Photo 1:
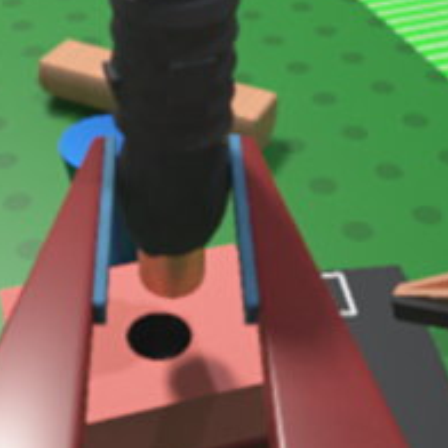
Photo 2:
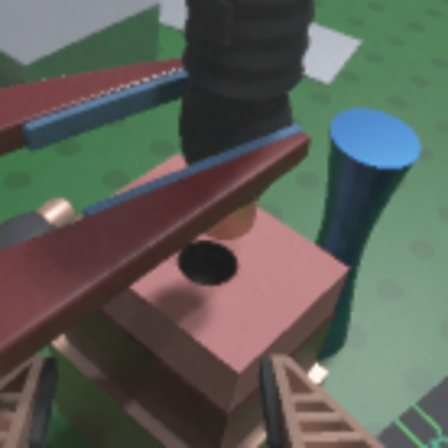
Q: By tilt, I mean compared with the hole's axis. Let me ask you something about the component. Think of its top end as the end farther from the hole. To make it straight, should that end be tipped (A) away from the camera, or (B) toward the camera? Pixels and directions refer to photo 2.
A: A
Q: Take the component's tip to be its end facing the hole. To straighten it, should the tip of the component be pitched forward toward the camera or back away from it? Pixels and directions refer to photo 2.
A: The tip should be pitched forward toward the camera.
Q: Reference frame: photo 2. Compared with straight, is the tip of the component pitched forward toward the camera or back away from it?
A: The tip is pitched back away from the camera.
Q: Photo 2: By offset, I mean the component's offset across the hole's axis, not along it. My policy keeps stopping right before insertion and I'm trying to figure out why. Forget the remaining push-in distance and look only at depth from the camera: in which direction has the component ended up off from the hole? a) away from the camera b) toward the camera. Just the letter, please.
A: b
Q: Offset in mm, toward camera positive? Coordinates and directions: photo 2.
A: 2 mm
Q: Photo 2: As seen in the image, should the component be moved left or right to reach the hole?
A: Left
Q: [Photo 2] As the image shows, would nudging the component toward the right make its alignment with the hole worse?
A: Yes
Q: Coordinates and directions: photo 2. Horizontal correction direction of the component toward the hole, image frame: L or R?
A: L
